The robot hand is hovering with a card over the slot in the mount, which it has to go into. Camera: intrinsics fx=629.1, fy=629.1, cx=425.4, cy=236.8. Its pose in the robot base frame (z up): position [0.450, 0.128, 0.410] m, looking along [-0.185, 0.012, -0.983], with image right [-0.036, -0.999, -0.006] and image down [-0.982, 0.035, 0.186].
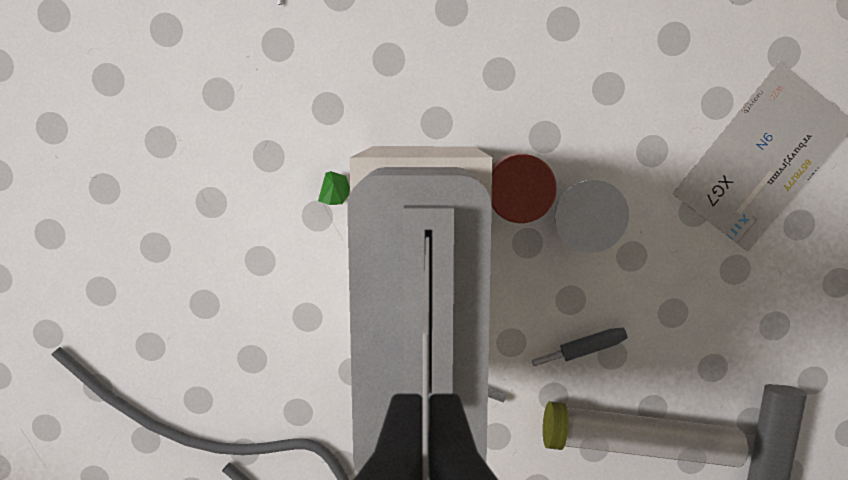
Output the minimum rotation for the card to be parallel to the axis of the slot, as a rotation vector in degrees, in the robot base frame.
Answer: [0, 0, 0]

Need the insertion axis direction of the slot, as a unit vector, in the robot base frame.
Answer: [0.00, 0.00, -1.00]

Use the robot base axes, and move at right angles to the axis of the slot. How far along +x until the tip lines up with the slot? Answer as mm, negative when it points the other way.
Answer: -1

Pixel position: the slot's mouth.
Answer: (428,313)

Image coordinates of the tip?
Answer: (427,323)

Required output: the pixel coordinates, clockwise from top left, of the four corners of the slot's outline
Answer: (424,229), (432,229), (432,393), (424,393)

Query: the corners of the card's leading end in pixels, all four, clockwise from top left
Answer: (425,241), (428,241), (428,401), (425,401)

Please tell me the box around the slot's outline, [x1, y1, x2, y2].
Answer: [424, 229, 432, 393]

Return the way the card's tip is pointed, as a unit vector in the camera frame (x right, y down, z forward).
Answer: [0.01, -0.19, 0.98]

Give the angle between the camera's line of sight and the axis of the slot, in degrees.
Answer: 18

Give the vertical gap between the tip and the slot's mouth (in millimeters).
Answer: 12

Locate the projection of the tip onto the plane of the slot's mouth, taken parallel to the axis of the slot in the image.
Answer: (427,311)

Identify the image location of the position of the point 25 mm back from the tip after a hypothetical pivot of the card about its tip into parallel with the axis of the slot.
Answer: (426,353)

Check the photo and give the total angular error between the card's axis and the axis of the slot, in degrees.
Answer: 0
